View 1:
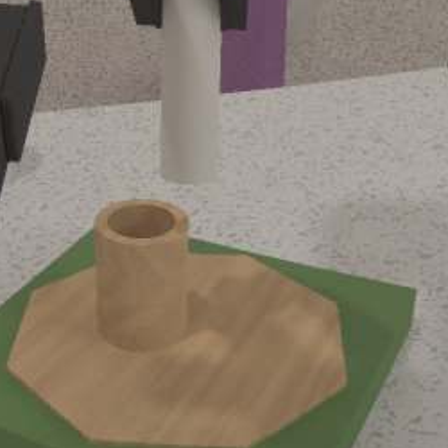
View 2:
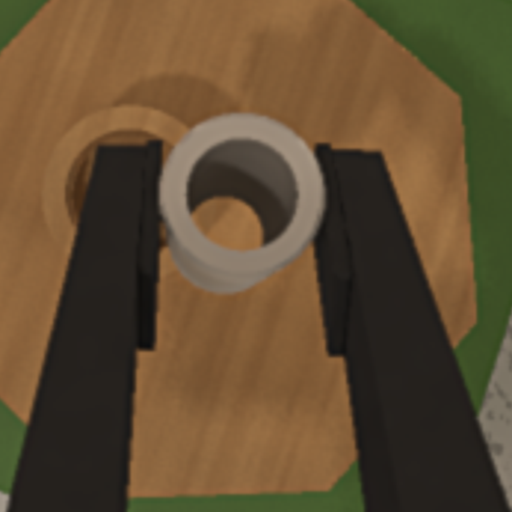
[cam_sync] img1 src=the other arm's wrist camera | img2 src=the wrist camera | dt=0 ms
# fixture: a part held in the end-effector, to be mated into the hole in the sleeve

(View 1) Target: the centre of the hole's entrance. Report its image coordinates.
x=141, y=221
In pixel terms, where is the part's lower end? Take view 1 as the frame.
x=188, y=174
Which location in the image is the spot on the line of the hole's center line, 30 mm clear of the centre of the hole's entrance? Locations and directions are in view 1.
x=141, y=141
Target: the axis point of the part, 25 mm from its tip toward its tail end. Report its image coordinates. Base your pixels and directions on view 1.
x=190, y=99
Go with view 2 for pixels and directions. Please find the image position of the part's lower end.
x=223, y=235
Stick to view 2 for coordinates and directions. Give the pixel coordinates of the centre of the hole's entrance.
x=129, y=193
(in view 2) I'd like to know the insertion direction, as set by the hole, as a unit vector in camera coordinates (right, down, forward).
[0.04, 0.12, 0.99]
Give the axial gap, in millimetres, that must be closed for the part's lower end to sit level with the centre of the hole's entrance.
22.6 mm
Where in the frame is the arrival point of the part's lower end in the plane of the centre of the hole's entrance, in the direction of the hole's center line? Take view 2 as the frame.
x=219, y=233
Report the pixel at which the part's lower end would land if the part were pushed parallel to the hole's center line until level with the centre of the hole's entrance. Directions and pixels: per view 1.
x=187, y=234
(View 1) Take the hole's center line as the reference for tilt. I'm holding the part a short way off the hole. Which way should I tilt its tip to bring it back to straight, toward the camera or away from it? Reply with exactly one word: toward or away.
away
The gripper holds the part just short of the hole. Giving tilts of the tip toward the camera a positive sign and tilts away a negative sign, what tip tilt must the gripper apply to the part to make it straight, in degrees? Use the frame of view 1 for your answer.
-5°
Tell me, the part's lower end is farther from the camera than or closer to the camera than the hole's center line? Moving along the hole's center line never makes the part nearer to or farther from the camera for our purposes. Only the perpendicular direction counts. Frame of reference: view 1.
closer
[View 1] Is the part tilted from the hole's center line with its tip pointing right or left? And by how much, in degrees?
1° left
